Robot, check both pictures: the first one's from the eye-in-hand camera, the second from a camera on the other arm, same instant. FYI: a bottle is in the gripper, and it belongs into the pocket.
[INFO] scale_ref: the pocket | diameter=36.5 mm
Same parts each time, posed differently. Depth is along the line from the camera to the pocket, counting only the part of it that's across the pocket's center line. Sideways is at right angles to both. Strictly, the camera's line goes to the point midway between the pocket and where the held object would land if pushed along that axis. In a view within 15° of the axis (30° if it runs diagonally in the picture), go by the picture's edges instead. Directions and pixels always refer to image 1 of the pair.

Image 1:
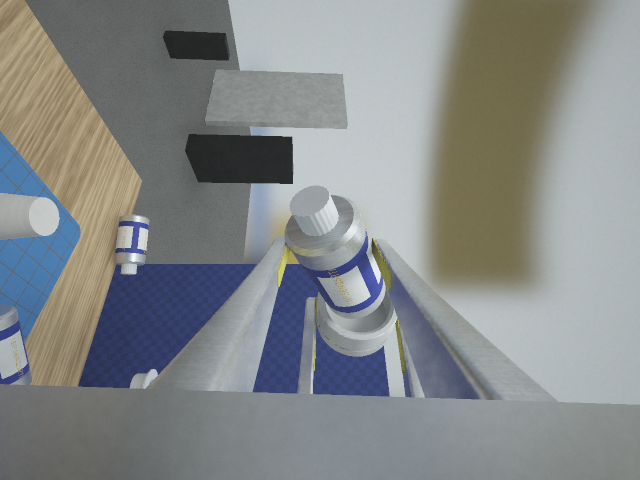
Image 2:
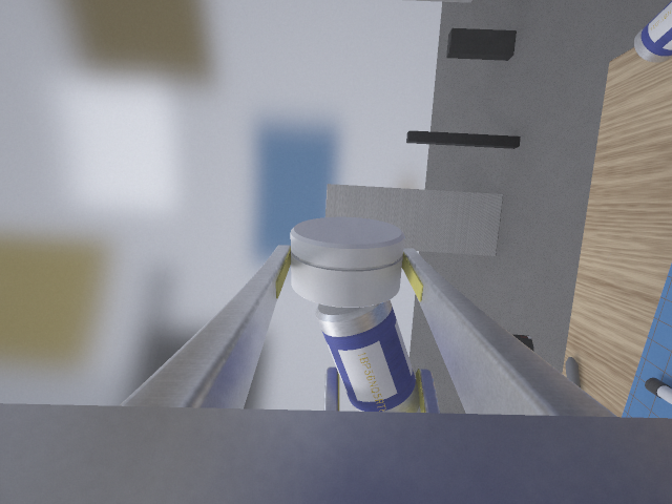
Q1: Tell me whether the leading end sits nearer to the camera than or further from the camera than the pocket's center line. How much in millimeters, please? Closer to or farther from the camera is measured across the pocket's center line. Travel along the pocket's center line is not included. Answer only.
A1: Further, 0.5 mm
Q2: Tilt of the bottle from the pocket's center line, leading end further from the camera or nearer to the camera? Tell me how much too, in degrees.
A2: Further, 6 deg

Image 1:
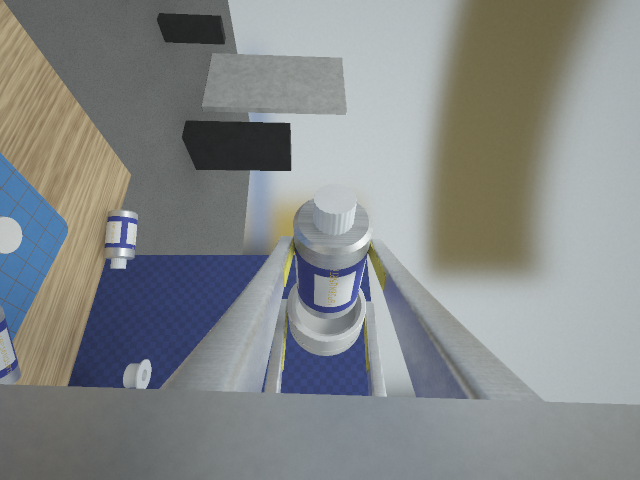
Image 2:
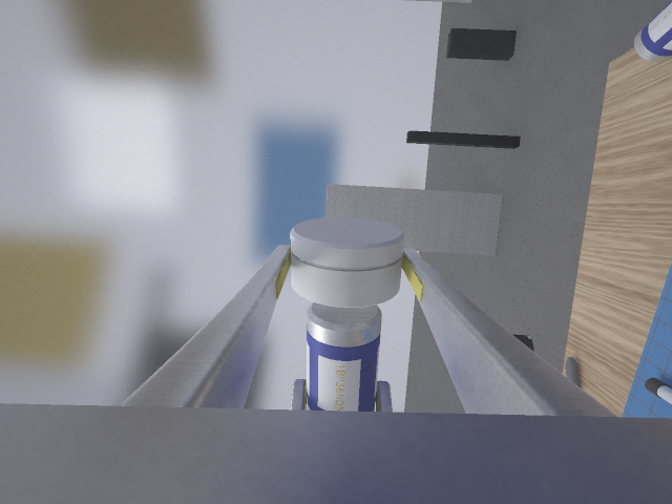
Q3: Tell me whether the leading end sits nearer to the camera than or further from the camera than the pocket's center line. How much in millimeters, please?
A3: 0.0 mm
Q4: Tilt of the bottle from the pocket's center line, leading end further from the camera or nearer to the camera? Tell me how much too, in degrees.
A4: 0 deg

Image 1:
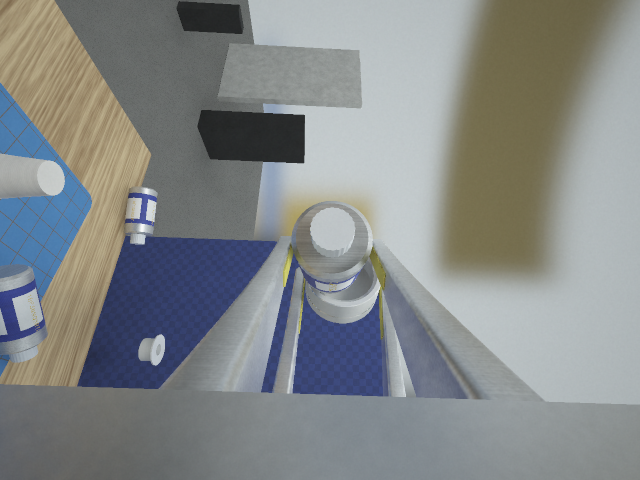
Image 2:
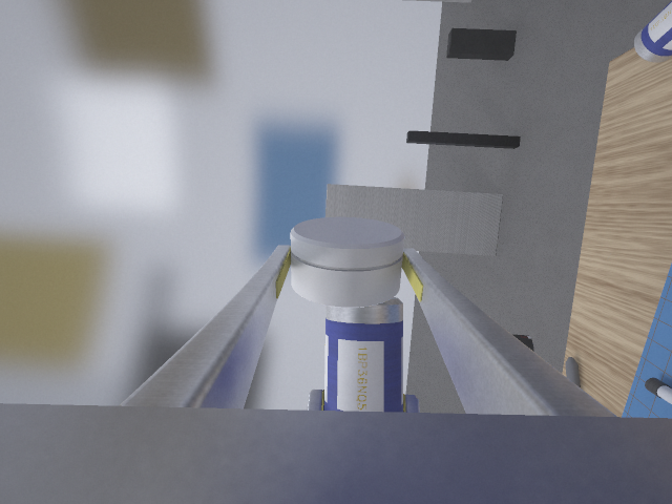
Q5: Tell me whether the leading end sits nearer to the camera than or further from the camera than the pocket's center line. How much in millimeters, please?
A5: Nearer, 1.1 mm
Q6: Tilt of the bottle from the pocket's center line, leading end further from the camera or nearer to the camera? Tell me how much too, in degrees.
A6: Further, 22 deg

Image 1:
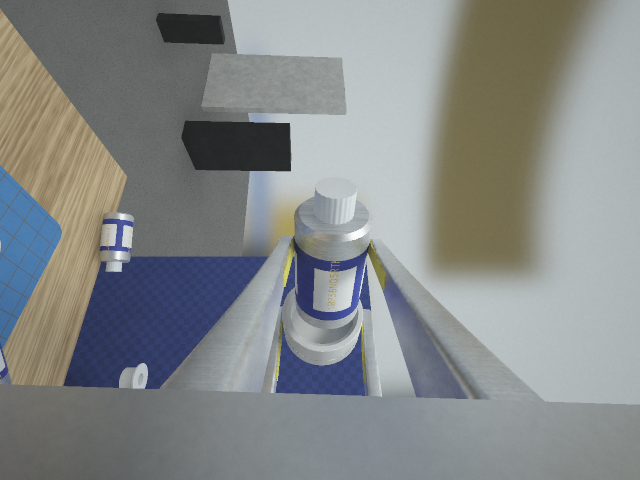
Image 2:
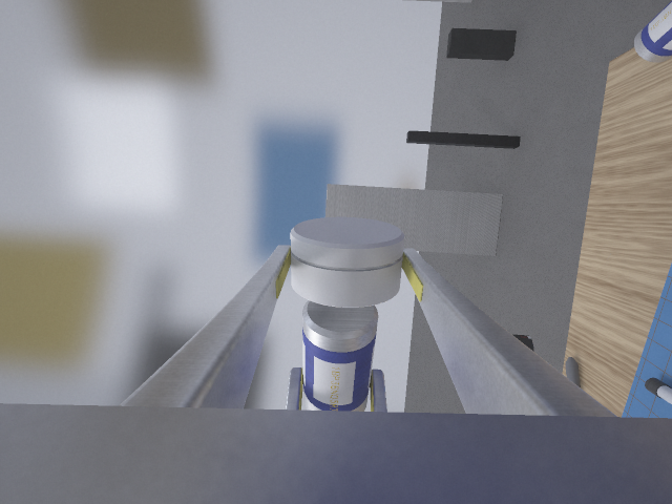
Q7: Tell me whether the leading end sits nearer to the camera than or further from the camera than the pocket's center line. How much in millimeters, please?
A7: Nearer, 1.9 mm
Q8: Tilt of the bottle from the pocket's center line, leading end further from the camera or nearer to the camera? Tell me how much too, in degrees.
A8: Nearer, 11 deg

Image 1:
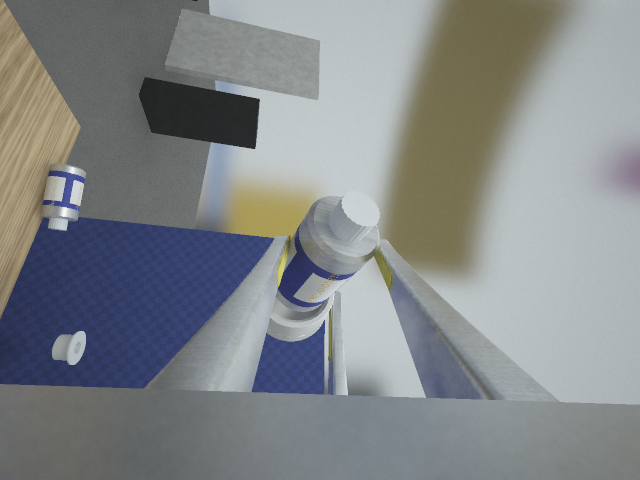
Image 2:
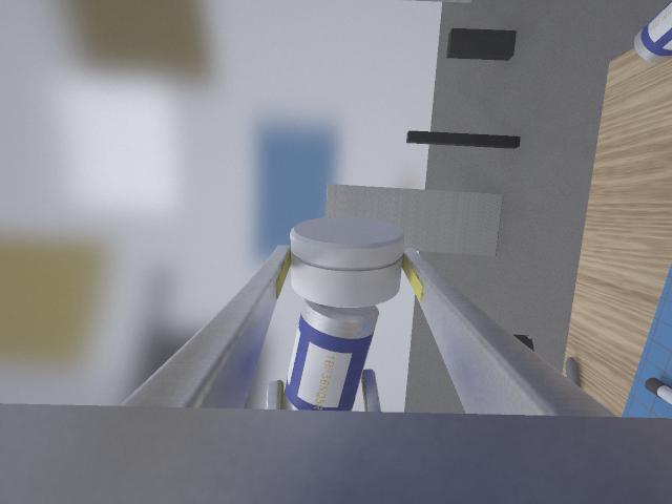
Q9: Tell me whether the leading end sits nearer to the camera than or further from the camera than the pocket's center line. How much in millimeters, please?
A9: Nearer, 0.8 mm
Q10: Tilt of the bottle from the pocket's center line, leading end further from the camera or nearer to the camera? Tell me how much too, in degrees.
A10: 0 deg

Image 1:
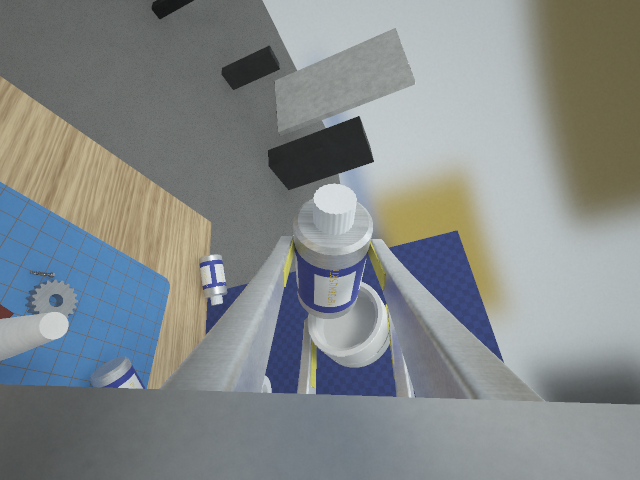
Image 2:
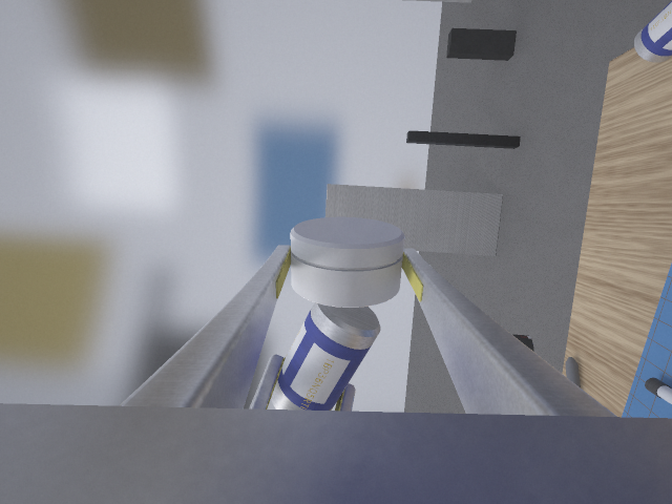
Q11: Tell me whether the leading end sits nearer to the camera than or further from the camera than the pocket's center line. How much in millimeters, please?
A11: Further, 7.7 mm
